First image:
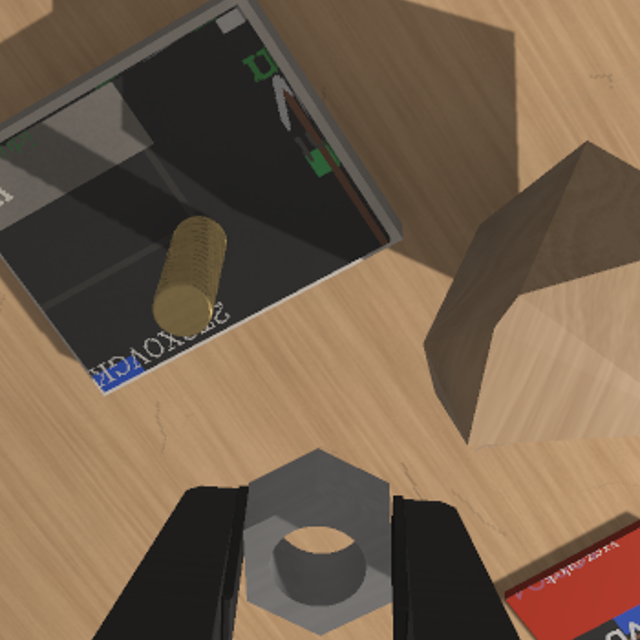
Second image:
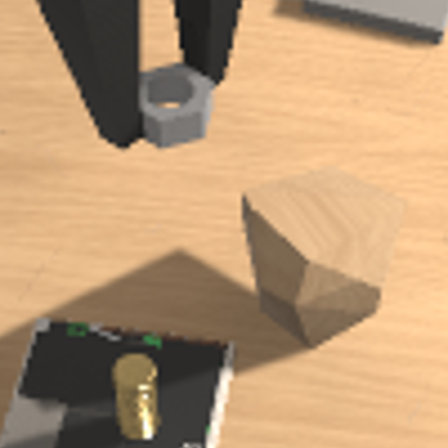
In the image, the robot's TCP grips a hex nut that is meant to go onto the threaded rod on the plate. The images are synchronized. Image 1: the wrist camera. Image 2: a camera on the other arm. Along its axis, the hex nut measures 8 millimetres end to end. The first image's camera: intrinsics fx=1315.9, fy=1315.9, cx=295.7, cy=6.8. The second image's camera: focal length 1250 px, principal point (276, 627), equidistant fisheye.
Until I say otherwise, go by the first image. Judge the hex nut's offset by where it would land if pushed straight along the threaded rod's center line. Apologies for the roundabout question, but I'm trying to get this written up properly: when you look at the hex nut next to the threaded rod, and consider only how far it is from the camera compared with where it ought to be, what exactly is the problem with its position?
It's too close to the camera
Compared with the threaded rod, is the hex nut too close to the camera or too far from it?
Too close
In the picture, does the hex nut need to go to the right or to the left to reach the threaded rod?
It needs to go to the left.
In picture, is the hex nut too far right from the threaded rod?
Yes
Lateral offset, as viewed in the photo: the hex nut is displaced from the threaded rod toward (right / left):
Right
